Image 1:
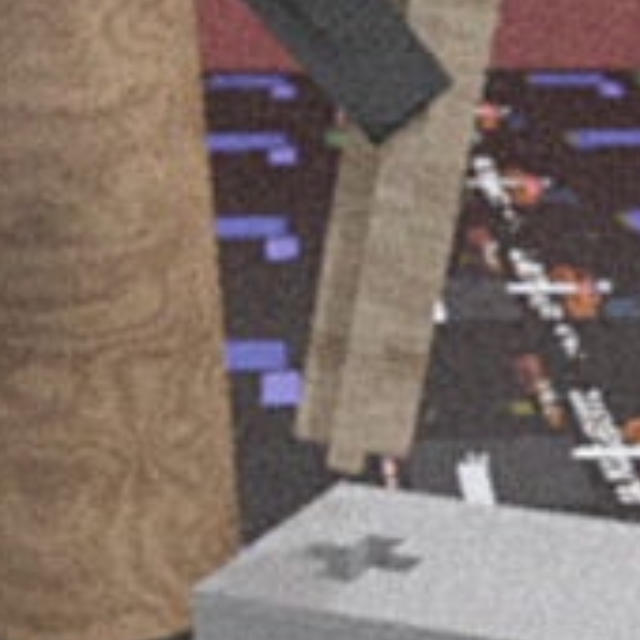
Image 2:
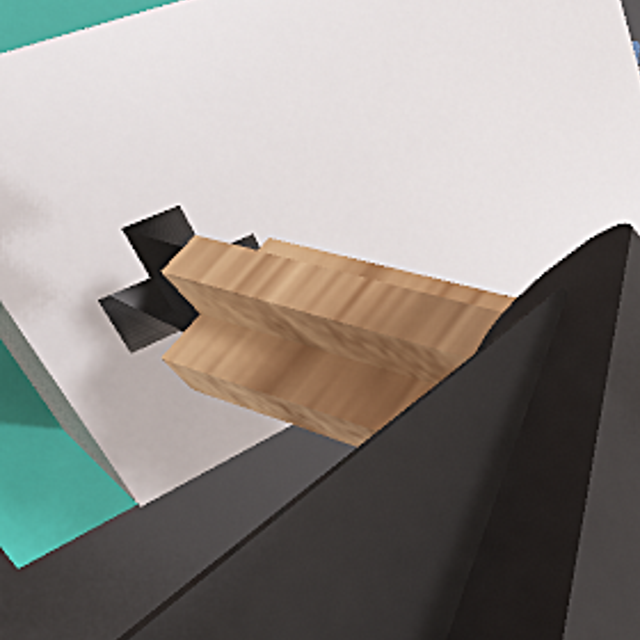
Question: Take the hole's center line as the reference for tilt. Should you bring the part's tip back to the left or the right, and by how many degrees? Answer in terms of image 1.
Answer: The right, 8.8°
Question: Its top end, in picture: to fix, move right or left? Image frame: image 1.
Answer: left
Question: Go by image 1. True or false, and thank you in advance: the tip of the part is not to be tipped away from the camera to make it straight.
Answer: True
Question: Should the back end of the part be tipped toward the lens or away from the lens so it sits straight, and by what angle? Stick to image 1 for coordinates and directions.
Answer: Away from the lens, 18.7°
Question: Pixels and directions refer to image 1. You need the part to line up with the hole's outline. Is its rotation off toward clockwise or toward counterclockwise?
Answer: It's off toward counterclockwise.
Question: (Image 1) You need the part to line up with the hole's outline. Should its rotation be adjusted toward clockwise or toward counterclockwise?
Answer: It should be adjusted toward clockwise.
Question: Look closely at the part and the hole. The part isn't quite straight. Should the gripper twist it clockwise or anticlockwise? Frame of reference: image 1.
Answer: clockwise
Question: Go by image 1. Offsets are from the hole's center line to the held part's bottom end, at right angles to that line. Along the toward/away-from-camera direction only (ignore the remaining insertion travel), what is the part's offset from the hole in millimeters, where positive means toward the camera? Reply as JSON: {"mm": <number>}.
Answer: {"mm": -1.3}
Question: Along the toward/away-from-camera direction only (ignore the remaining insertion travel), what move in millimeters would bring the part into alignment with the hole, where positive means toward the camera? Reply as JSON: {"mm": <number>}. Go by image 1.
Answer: {"mm": 1.3}
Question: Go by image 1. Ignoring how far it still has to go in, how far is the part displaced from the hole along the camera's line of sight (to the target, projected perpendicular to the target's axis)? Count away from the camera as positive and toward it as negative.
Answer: +1.3 mm
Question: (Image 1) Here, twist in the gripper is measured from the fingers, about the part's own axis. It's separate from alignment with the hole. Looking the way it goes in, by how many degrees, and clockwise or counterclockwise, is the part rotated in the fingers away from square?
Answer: It's rotated 7.1° counterclockwise away from square.
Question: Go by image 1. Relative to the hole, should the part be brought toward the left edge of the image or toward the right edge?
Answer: It should be brought toward the right edge.
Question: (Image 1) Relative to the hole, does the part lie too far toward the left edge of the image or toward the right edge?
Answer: It lies too far toward the left edge.
